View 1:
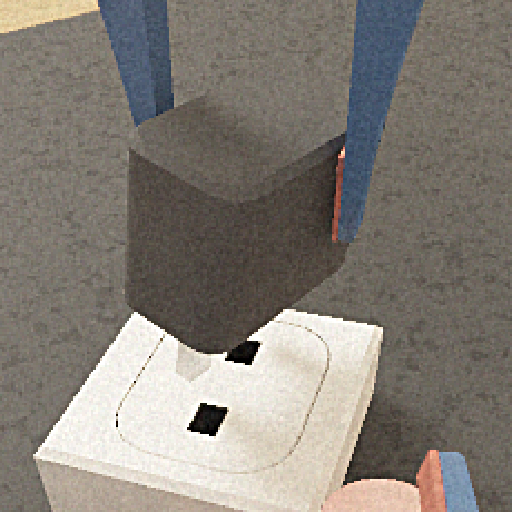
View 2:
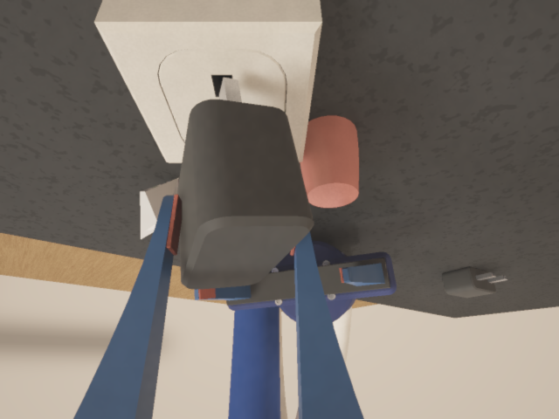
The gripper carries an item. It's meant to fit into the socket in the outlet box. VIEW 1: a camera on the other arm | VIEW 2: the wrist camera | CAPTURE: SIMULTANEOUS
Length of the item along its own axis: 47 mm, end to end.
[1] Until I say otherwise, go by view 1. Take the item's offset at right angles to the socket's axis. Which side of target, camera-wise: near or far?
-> Far.
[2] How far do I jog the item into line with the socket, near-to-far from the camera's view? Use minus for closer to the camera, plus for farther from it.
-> -5.3 mm
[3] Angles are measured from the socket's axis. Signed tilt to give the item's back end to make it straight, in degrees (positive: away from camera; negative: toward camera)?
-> +3.3°
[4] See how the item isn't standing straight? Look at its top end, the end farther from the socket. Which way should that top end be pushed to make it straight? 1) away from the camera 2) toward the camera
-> 1
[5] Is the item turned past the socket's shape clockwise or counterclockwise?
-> clockwise
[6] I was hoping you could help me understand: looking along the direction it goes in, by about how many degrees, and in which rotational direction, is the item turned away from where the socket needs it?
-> 19.5° clockwise
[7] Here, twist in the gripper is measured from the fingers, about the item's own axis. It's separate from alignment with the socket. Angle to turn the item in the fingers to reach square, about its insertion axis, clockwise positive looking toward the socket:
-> -19.4°
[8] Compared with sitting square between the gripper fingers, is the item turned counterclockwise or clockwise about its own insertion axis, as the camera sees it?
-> Clockwise
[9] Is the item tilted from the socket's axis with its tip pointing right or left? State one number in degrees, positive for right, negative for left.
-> -9.1
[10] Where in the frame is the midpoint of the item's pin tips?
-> (227, 345)
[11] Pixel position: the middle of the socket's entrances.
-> (226, 383)
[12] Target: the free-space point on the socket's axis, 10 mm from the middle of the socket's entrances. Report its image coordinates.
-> (224, 345)
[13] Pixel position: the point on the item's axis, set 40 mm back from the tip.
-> (259, 162)
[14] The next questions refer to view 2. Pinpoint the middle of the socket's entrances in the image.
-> (228, 113)
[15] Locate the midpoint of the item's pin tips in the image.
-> (220, 115)
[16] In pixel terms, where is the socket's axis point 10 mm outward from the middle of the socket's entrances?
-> (226, 137)
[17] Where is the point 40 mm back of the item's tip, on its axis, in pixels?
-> (235, 235)
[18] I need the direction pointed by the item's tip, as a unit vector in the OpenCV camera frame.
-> [-0.17, -0.88, 0.44]
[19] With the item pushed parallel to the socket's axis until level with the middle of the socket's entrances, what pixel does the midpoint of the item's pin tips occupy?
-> (221, 101)
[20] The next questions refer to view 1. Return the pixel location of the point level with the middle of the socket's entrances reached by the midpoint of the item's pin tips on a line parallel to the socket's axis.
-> (228, 366)
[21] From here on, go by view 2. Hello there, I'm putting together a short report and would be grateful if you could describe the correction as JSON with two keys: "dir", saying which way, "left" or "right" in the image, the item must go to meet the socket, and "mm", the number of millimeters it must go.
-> {"dir": "right", "mm": 2.4}
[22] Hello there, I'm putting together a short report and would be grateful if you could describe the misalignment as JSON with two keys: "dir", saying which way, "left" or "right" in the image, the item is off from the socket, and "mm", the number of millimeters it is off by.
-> {"dir": "left", "mm": 2.4}
